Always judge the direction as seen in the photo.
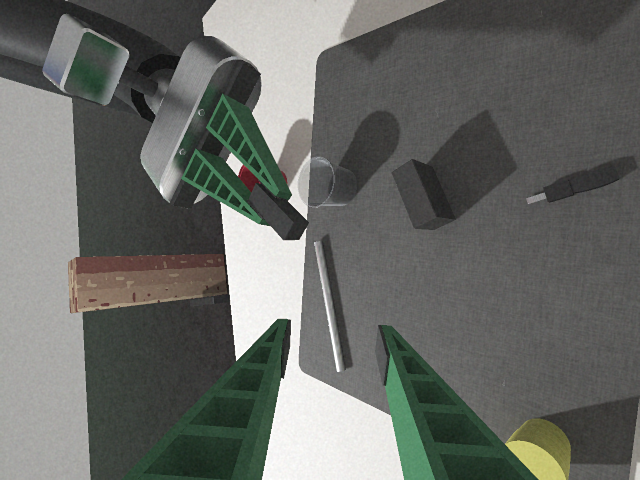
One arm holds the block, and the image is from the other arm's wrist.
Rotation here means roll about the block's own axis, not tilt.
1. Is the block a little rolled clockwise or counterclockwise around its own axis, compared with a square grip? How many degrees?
8 degrees counterclockwise

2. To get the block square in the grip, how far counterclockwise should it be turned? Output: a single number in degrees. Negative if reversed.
-8
